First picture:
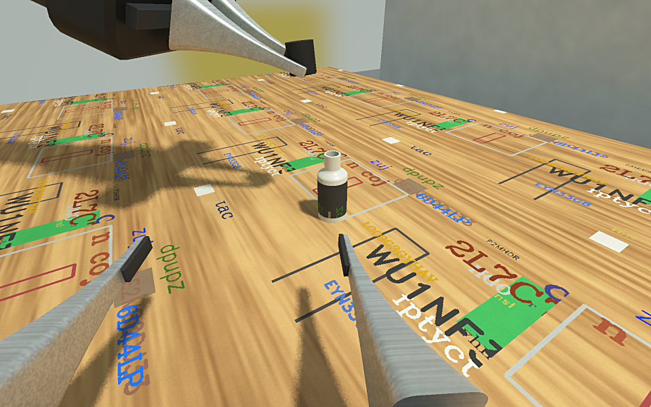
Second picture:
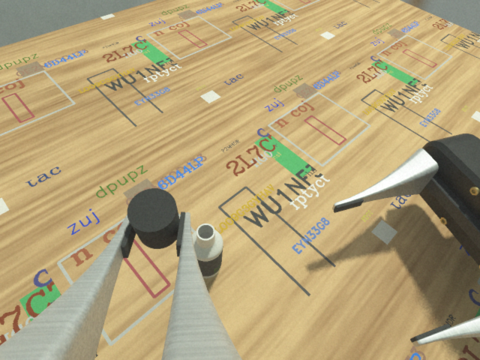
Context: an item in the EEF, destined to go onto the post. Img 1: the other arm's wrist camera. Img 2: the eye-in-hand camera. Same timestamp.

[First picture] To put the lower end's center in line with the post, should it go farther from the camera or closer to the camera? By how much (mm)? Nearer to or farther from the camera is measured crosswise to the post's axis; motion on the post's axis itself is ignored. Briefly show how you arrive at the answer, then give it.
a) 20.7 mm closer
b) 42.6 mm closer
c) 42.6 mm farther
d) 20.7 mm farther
The first picture: lower end at (303, 73), post at (332, 153)
The second picture: lower end at (159, 228), post at (205, 231)
Let g be the gap along the axis, d the offset away from the first picture's camera, and s the offset to the right in the first picture
s ≈ -16.7 mm
In the first picture it looks 48.1 mm out along the axis: 0.91 g + 0.4 d + 0.02 s = 48.1
In the second picture it looks -17.8 mm across the axis (right is positive): -0.99 d - 0.16 s = -17.8
Solving: g = 44.1 mm, d = 20.7 mm
So: a

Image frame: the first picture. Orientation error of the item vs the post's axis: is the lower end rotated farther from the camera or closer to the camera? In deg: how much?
Closer, 2°

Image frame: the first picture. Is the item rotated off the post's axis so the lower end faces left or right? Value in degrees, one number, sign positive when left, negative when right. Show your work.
Lower end at (303, 73)
10 mm back along its center line: (300, 55)
If it were straight, that would be at (302, 55)
The difference has a component of 1.5 px left
At about 1.69 px/mm, that's 1.5 / 1.69 = 0.9 mm
Its top leans asin(0.9 / 10) = 5° that way, so its lower end points right
So: -5
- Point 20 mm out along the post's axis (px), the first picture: (332, 122)
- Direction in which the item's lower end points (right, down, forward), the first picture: [0.10, 0.85, 0.53]
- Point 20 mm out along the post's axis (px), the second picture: (205, 213)
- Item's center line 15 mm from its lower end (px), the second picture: (153, 212)
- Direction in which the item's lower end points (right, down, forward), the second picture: [-0.07, 0.52, 0.85]
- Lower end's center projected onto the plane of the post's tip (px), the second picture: (171, 268)
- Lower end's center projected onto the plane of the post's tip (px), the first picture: (306, 142)

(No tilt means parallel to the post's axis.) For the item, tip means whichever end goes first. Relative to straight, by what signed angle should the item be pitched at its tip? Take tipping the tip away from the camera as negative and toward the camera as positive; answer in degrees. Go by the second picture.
+5°
